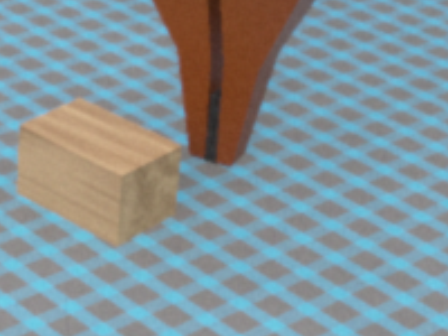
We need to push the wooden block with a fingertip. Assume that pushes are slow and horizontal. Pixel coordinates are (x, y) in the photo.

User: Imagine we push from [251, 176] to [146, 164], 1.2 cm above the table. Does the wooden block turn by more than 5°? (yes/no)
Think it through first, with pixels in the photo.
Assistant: In the photo, it goes mostly left.
The center of mass is at [97, 170]. Projected to the push's height, it's at [98, 159].
The push's line passes through the center of mass.
Pushing left, through the center of mass, slides it with almost no turn.
Answer: no
